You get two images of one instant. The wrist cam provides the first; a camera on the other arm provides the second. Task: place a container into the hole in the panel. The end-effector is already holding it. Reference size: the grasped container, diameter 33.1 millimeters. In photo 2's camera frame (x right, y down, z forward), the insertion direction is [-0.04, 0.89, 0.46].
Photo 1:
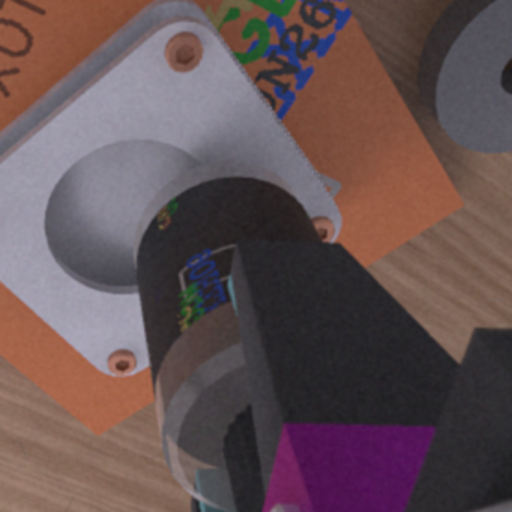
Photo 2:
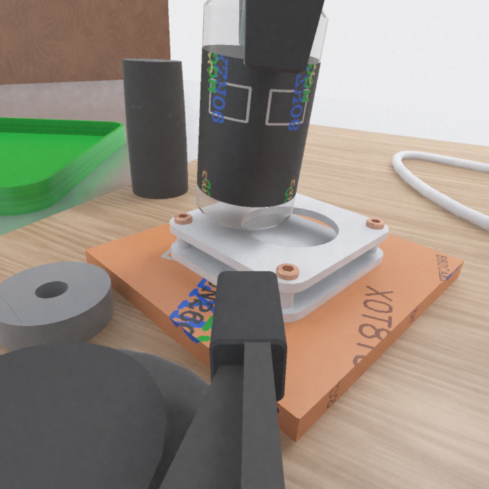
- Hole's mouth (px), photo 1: (131, 222)
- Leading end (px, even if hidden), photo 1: (218, 240)
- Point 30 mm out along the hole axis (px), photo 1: (152, 314)
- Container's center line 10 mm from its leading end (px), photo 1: (226, 264)
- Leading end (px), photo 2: (244, 208)
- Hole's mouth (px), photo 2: (289, 224)
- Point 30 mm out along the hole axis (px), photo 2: (298, 138)
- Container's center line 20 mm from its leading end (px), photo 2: (250, 152)
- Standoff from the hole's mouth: 5.5 mm
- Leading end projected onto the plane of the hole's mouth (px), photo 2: (243, 223)
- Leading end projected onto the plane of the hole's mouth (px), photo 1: (213, 225)
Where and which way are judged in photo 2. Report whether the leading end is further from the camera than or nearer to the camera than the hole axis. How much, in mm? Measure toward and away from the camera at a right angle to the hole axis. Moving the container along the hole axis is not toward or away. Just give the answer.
1.5 mm nearer
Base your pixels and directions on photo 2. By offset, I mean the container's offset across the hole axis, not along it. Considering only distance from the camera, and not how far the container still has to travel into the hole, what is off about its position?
It is too close to the camera
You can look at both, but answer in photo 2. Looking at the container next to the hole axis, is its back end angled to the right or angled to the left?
Right
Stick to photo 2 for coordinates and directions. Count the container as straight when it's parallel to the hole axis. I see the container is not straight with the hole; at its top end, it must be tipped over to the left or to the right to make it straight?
It must be tipped to the left.
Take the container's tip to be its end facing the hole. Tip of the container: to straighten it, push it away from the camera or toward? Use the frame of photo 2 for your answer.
Toward
